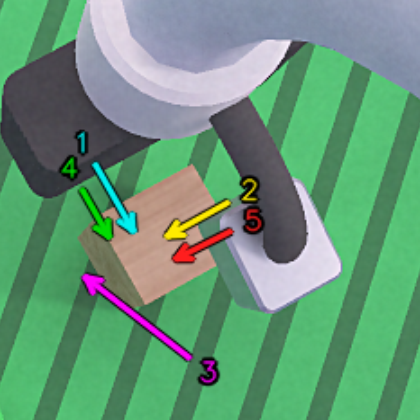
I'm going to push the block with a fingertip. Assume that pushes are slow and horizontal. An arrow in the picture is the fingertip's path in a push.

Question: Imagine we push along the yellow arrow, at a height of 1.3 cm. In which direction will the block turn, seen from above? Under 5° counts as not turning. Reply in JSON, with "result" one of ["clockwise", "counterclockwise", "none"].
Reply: {"result": "none"}

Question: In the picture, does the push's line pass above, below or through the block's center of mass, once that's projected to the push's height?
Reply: Through it

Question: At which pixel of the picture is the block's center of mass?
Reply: [152, 243]

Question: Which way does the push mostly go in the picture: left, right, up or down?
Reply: left

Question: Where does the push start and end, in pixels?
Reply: From [227, 202] to [167, 235]
